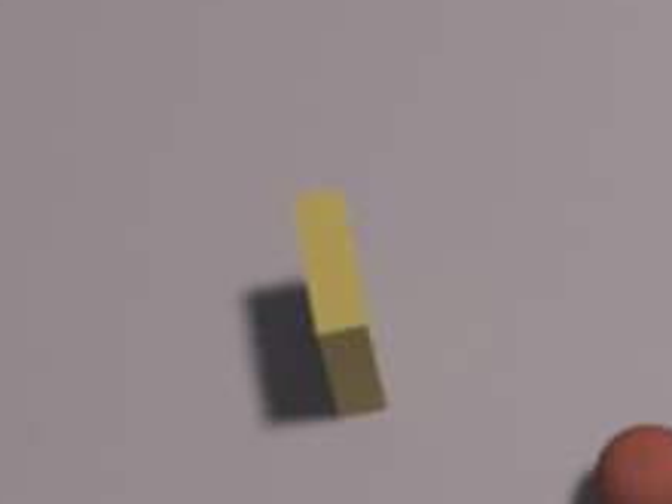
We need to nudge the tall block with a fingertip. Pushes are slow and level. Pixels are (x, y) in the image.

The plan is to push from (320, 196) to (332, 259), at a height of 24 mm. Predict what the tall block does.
It slides along with almost no turn.
